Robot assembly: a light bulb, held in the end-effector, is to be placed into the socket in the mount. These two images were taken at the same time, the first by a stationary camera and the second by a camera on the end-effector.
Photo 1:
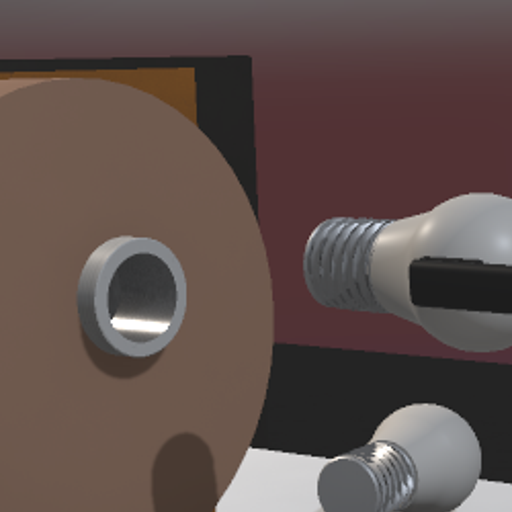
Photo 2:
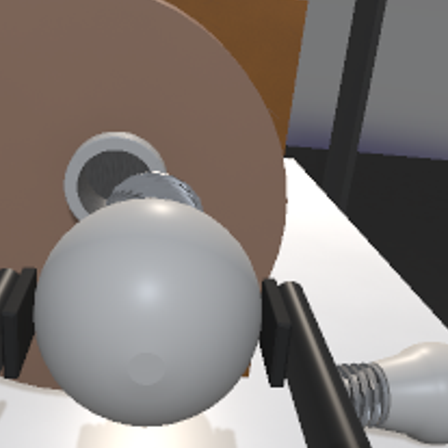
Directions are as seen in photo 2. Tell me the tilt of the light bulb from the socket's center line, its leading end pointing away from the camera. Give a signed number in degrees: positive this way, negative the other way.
0.0
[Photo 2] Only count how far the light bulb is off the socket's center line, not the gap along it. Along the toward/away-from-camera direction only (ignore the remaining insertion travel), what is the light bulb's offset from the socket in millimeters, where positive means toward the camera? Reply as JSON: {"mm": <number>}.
{"mm": 13}
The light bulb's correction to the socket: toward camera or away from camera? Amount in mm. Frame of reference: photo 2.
Away from camera, 13 mm.
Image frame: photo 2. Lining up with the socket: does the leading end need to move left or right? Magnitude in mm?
left, 12 mm
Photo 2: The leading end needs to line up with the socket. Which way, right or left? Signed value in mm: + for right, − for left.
-12
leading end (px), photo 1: (332, 262)
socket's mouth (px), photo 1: (142, 297)
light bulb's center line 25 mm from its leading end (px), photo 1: (400, 267)
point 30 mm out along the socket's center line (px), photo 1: (211, 304)
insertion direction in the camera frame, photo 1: [-0.77, -0.08, 0.63]
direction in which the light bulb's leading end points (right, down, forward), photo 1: [-0.77, -0.08, 0.63]
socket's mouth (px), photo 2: (116, 188)
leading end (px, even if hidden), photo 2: (153, 219)
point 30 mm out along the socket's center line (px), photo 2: (109, 215)
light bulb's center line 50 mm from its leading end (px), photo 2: (149, 304)
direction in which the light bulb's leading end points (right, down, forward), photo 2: [-0.06, -0.37, 0.93]
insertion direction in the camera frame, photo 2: [-0.06, -0.37, 0.93]
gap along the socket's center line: 66 mm
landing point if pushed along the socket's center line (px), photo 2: (156, 156)
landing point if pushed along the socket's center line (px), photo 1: (173, 252)
